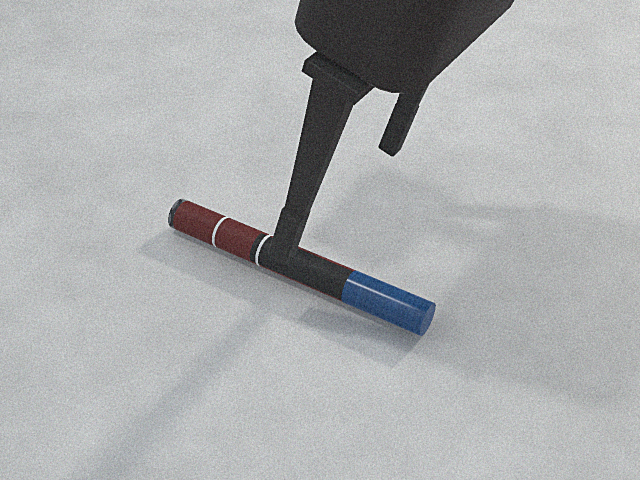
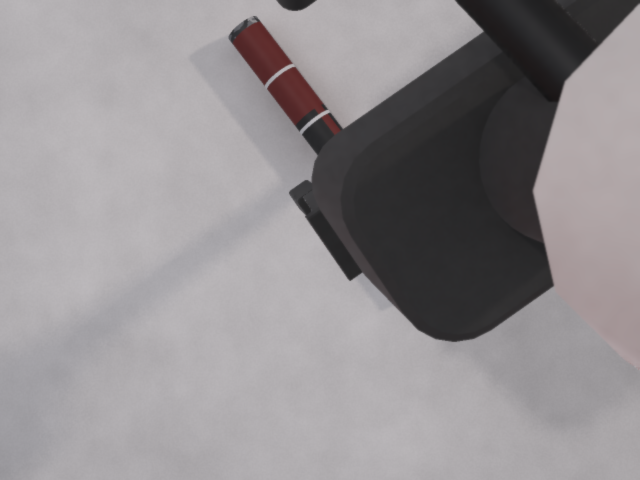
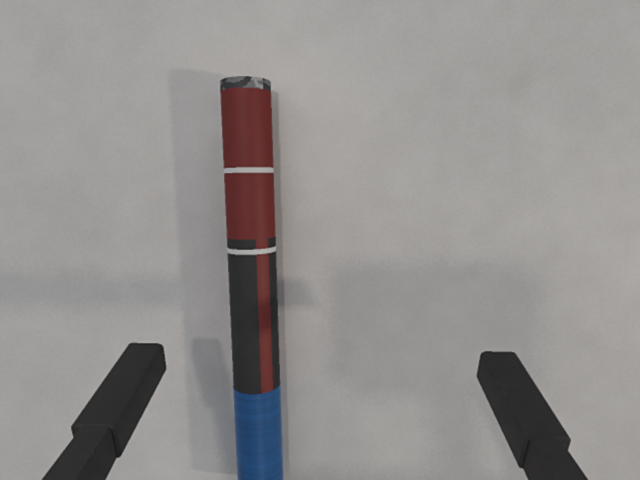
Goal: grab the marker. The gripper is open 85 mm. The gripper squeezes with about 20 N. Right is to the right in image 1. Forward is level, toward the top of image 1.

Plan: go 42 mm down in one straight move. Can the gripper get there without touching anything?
No
